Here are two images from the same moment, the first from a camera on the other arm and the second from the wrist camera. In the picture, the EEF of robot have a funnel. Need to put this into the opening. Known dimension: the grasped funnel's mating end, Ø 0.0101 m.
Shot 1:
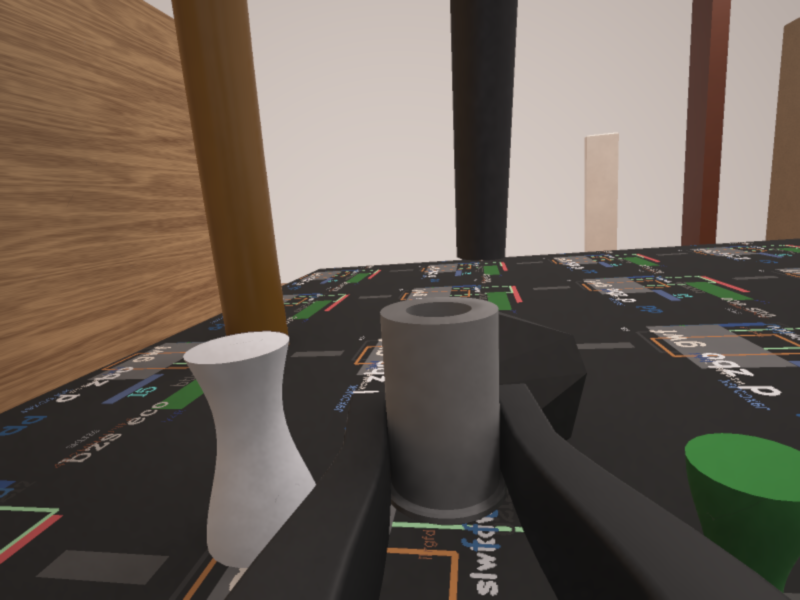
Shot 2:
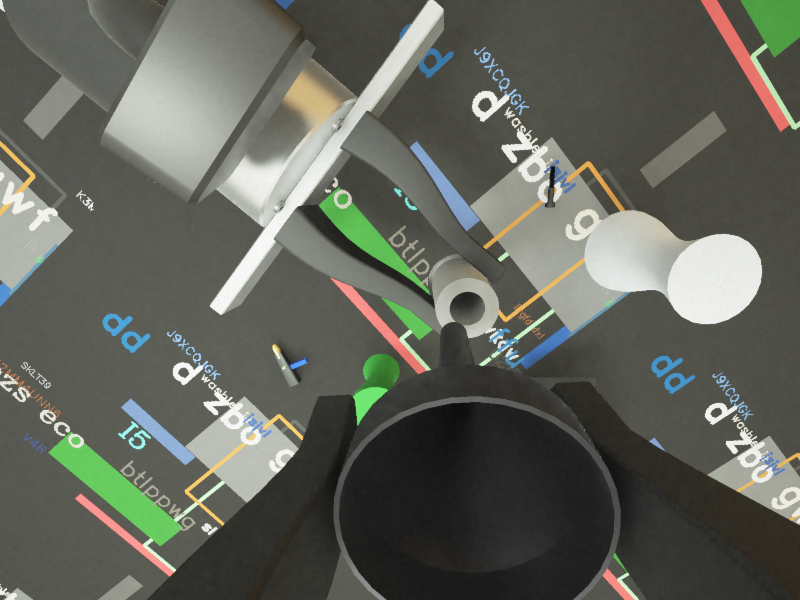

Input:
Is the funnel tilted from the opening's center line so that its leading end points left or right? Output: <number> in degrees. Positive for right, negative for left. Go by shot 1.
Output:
-1.5

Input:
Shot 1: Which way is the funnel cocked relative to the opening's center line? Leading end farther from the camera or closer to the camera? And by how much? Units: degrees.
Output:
2.9° farther

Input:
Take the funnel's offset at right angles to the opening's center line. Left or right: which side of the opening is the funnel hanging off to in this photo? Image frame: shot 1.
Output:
right

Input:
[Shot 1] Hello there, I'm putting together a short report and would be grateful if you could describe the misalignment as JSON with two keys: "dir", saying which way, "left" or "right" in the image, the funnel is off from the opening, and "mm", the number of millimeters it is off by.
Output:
{"dir": "right", "mm": 7.4}
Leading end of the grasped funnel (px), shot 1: (480, 256)
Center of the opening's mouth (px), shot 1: (438, 308)
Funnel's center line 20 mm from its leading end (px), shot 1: (482, 130)
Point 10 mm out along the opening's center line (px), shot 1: (436, 251)
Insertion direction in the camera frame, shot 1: [0.05, 0.98, 0.21]
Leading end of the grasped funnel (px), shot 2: (453, 334)
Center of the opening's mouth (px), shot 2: (467, 308)
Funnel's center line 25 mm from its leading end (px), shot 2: (457, 368)
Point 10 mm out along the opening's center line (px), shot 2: (471, 318)
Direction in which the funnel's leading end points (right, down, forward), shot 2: [0.08, -0.26, 0.96]
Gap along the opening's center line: 8.8 mm
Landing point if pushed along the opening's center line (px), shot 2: (451, 324)
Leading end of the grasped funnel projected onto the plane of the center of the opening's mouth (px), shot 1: (481, 307)
